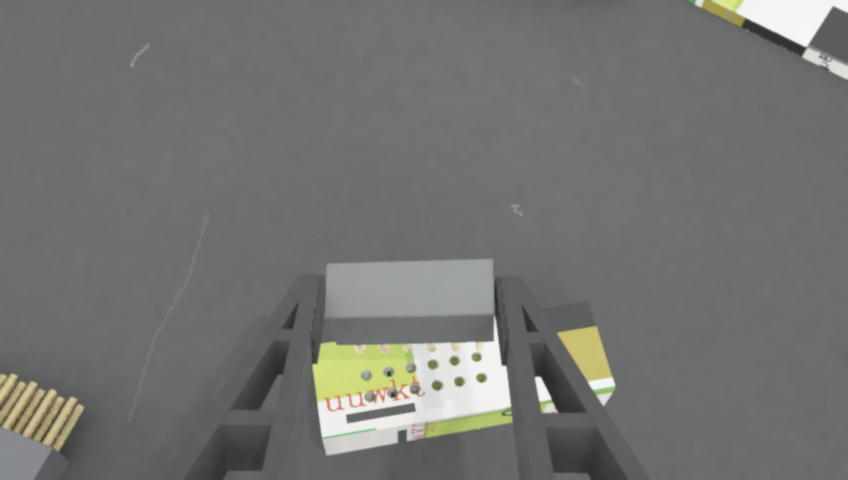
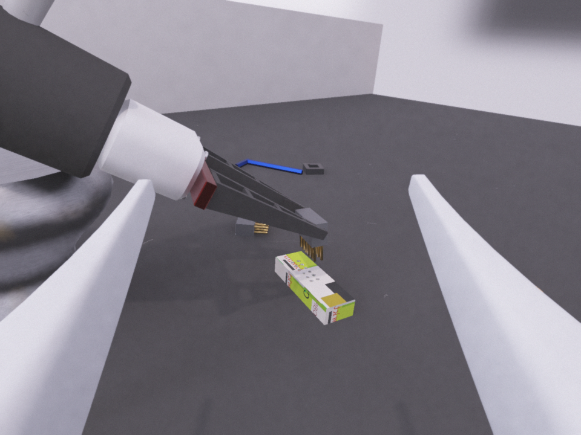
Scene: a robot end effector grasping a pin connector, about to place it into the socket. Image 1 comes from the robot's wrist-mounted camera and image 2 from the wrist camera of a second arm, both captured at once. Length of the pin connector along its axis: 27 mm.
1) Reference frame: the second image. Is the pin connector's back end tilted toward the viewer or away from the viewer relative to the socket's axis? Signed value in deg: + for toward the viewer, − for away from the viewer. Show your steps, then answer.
Lower end at [311, 252]
20 mm back along its center line: [310, 226]
If it were straight, that would be at [313, 226]
The difference has a component of 0.8 px away from the viewer
At about 0.64 px/mm, that's 0.8 / 0.64 = 1.2 mm
Its back end leans asin(1.2 / 20) = 3° that way, so its lower end points toward the viewer
So: -3
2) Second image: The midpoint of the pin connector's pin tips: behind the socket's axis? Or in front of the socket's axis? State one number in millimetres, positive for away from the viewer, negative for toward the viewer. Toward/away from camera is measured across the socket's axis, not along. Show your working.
The second image: lower end at [311, 252], socket at [304, 270]
The first image: lower end at [420, 336], socket at [424, 376]
Let g be the gap along the axis, d the offset away from the second image's camera, and s the offset to the right in the second image
s ≈ 3.2 mm
In the second image it looks 12.4 mm out along the axis: 0.85 g + 0.53 d = 12.4
In the first image it looks -1.5 mm across the axis (right is positive): -0.94 d + 0.34 s = -1.5
Solving: g = 12.9 mm, d = 2.8 mm
So: 2.8
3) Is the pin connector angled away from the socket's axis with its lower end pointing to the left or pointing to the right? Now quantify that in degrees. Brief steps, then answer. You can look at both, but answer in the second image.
Lower end at [311, 252]
20 mm back along its center line: [310, 226]
If it were straight, that would be at [313, 226]
The difference has a component of 3.2 px to the left
At about 1.49 px/mm, that's 3.2 / 1.49 = 2.1 mm
Its back end leans asin(2.1 / 20) = 6° that way, so its lower end points to the right
So: right, 6°
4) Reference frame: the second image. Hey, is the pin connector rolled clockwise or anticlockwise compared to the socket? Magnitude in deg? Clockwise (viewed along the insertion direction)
clockwise, 11°
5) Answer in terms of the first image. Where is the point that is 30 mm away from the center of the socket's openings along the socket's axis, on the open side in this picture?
[428, 321]
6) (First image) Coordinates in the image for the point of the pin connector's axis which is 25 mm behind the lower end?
[409, 292]
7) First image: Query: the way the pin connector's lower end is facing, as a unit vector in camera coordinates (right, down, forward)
[0.07, 0.43, 0.90]
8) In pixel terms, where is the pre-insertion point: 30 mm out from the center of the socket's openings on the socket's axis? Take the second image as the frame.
[308, 232]
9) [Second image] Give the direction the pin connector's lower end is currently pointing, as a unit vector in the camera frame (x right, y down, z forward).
[0.03, 0.94, 0.35]
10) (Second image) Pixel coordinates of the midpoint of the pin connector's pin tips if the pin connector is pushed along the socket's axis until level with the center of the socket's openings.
[309, 268]
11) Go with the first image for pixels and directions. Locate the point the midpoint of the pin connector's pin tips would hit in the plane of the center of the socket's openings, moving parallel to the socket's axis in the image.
[418, 359]
